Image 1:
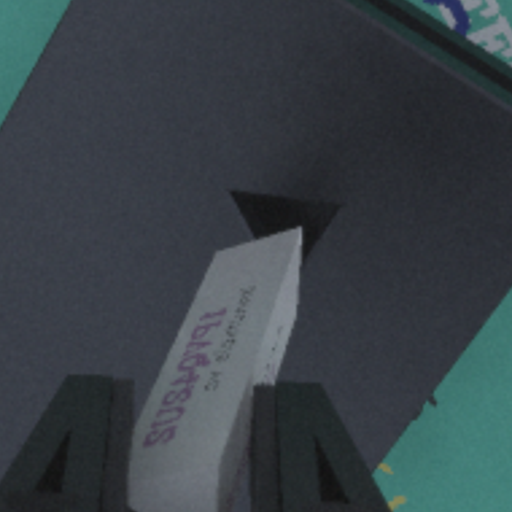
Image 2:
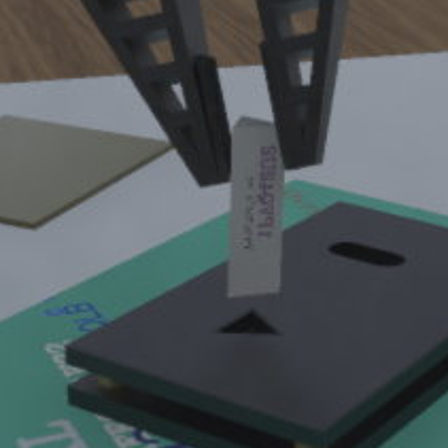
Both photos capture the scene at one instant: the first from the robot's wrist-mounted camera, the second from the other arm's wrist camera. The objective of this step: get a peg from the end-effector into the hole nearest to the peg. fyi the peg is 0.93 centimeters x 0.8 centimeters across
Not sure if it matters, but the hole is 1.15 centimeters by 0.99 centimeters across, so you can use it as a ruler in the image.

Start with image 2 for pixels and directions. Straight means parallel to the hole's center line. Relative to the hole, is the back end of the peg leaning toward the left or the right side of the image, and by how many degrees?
Toward the right side, 2 degrees
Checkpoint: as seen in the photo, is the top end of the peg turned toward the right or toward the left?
right
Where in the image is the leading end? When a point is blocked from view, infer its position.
[248, 289]
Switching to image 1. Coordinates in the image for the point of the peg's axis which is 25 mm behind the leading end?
[193, 469]
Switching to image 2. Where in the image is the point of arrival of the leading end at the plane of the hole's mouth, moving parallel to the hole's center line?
[248, 324]
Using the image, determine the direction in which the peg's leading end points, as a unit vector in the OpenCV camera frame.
[-0.06, 0.92, 0.38]
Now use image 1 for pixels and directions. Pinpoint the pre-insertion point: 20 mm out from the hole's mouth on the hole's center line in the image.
[237, 351]
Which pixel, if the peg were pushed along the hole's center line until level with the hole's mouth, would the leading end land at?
[284, 229]
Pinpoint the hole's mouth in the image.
[283, 231]
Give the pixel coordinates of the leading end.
[271, 264]
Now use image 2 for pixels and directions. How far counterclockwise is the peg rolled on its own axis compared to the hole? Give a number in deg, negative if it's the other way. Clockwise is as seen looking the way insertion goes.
26
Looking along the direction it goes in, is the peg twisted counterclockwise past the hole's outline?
Yes.
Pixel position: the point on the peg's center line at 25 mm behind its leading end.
[252, 144]
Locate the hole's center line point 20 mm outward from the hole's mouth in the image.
[248, 214]
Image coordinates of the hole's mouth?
[248, 324]
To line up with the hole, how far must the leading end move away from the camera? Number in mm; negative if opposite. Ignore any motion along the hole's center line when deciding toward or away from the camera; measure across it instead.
0
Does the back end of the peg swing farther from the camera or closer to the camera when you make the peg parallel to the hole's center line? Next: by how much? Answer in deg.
Closer, 4 degrees
